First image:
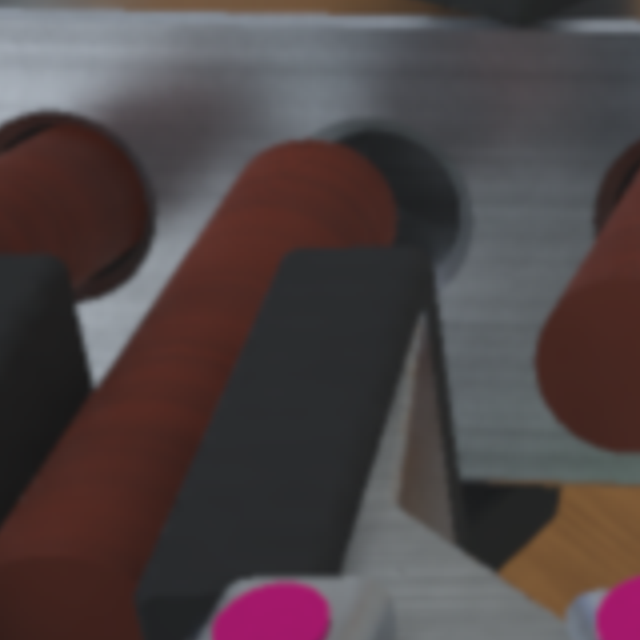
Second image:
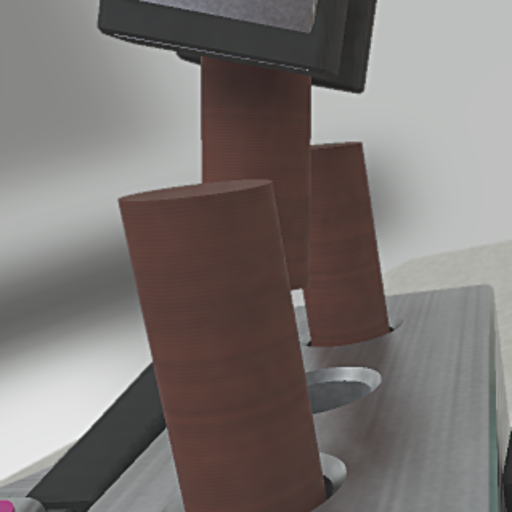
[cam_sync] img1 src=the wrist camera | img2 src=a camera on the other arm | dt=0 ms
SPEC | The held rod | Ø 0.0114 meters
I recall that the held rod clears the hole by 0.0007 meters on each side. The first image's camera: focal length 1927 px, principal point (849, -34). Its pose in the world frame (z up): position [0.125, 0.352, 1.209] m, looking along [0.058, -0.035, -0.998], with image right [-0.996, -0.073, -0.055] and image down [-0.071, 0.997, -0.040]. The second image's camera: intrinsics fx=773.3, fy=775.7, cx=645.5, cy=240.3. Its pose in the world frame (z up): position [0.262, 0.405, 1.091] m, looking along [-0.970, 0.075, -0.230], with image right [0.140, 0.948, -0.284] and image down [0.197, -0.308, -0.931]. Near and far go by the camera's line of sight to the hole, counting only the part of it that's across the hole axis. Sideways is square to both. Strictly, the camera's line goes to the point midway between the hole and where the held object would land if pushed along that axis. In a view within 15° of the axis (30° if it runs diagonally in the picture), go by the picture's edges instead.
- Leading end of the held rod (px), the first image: (313, 214)
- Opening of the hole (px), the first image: (373, 216)
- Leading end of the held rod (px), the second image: (257, 285)
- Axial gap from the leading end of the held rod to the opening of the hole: 14 mm
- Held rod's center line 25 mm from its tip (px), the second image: (257, 69)
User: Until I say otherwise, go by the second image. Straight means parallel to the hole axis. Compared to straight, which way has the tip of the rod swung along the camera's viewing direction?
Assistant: Toward the camera
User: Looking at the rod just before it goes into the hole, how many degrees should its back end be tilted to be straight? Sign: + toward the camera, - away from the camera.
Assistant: +2.7°
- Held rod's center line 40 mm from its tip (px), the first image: (112, 575)
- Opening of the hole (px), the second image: (315, 390)
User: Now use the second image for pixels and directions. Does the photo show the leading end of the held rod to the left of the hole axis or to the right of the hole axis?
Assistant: Left
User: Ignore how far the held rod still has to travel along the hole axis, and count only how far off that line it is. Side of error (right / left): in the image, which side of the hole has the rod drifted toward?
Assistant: Left
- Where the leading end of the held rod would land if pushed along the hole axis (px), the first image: (376, 159)
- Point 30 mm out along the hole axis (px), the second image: (272, 143)
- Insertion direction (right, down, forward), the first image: [0.07, -0.18, 0.98]
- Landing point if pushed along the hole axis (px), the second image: (277, 394)
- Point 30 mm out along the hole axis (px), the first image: (218, 367)
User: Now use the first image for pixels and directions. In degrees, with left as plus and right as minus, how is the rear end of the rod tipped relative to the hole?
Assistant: -5.0°
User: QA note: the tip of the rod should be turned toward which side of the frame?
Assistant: Right
